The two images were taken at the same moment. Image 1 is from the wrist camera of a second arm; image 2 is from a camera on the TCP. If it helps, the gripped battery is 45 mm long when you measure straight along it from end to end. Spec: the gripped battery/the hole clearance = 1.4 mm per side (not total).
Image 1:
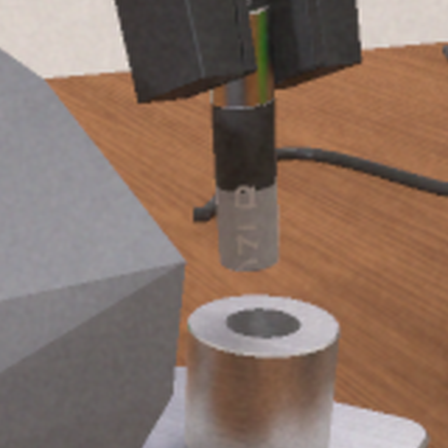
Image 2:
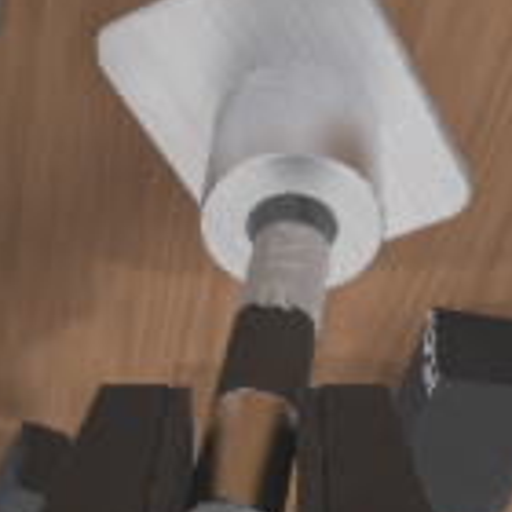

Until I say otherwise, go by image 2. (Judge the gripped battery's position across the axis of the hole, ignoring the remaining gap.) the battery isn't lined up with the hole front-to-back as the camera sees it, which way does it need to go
back, away from the camera
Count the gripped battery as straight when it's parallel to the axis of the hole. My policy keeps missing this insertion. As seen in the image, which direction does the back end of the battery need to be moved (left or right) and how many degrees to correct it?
Right, 6 degrees
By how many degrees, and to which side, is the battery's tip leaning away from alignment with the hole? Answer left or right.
6 degrees, right
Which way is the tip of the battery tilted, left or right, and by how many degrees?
Right, 6 degrees
